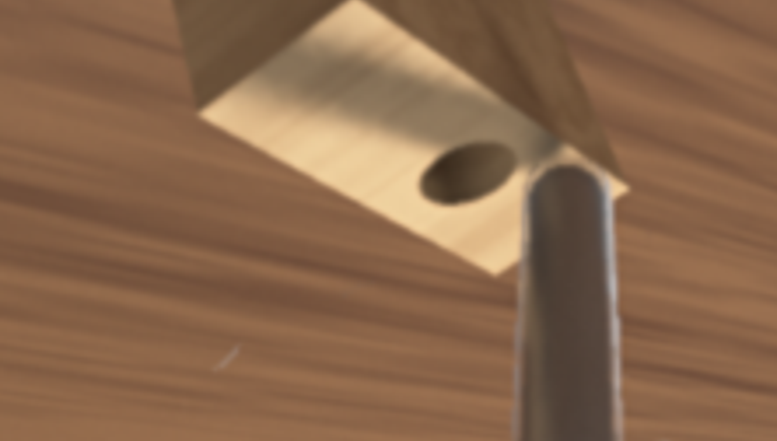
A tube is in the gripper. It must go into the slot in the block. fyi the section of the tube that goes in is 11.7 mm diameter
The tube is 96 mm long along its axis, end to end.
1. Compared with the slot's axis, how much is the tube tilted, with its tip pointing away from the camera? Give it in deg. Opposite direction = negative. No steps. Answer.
+26
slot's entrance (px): [468, 174]
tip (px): [567, 189]
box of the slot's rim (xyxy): [418, 141, 517, 205]
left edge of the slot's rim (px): [420, 193]
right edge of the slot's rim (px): [516, 155]
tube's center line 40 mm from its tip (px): [567, 387]
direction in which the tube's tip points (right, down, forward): [0.00, -0.55, 0.84]
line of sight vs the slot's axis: 56°
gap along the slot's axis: 7.3 mm
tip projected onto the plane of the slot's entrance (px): [549, 146]
